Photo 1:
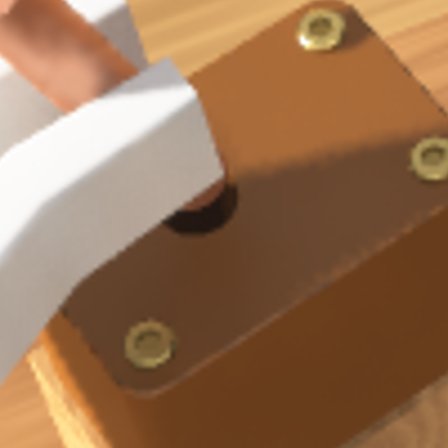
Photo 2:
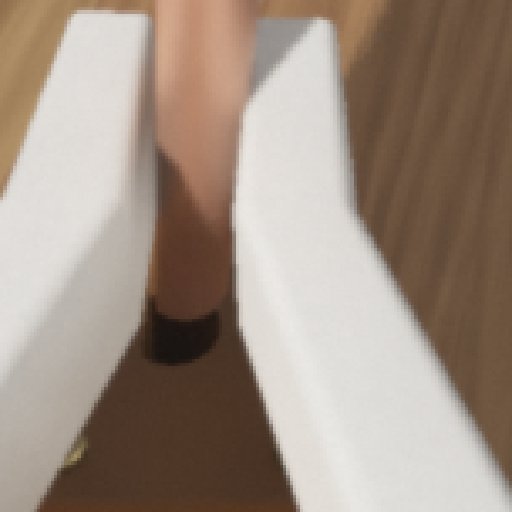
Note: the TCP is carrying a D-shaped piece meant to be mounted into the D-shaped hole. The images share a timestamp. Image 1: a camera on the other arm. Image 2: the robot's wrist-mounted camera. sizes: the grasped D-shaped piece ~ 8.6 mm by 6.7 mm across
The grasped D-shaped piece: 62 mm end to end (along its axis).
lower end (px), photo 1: [192, 175]
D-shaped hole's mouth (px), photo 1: [197, 200]
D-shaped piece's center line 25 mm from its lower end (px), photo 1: [117, 105]
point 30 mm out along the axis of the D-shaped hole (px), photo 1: [157, 59]
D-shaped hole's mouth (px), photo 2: [174, 326]
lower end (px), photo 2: [185, 280]
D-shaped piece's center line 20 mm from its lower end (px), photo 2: [189, 190]
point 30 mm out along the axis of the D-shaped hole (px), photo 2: [153, 120]
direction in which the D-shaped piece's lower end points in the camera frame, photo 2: [-0.10, 0.47, 0.88]
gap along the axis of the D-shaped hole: 8 mm
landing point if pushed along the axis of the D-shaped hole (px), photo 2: [189, 329]
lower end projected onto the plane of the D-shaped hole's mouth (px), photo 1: [202, 210]

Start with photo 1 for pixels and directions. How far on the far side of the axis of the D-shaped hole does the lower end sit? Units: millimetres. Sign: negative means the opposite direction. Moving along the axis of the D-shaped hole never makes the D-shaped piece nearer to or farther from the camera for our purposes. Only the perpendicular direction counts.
-2

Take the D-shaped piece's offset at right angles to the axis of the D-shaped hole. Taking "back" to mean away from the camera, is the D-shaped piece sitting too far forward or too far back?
too far forward

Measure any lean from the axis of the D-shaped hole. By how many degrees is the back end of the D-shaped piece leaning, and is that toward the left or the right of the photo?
13°, toward the left.

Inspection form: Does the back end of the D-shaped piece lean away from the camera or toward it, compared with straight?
The back end leans 10° toward the camera.

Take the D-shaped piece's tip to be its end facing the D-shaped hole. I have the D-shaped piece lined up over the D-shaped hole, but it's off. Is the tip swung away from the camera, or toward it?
Away from the camera.

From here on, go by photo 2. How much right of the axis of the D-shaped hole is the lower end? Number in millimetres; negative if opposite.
2
